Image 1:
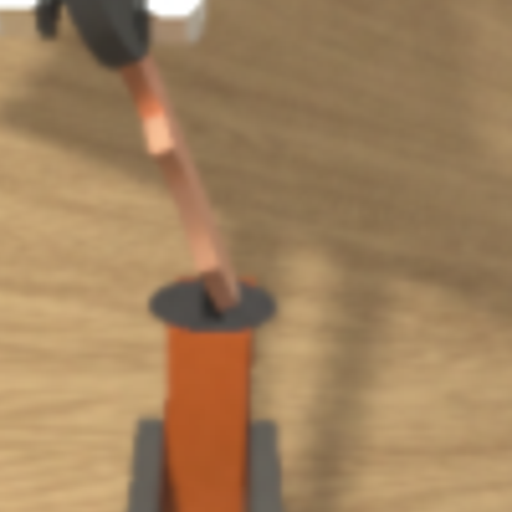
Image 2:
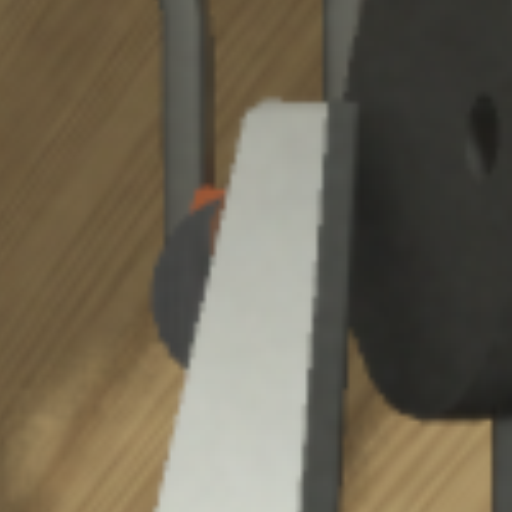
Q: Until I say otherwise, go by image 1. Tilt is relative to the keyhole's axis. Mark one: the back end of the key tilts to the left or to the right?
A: left
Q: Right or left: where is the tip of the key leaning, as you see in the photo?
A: right
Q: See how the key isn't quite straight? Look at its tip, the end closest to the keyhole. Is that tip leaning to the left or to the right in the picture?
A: Right
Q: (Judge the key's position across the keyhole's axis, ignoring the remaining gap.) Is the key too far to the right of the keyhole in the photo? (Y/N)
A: Y
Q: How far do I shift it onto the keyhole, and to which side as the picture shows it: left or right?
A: 1.6 mm to the left
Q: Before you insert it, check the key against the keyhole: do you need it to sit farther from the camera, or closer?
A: Farther
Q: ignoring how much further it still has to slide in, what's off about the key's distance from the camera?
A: it's too close
